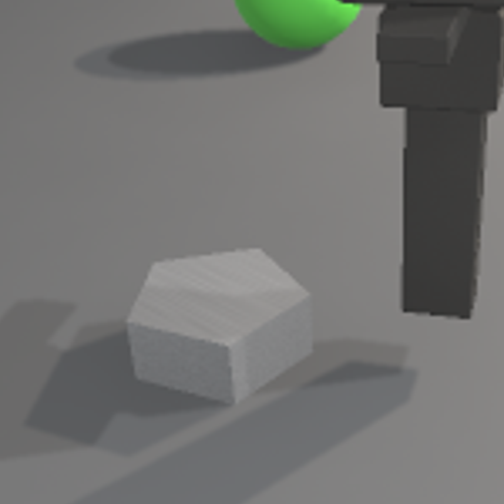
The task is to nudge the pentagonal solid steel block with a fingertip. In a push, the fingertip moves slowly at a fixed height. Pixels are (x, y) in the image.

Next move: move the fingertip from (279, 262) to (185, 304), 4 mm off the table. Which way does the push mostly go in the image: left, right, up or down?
left

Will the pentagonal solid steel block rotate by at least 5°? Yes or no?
Yes
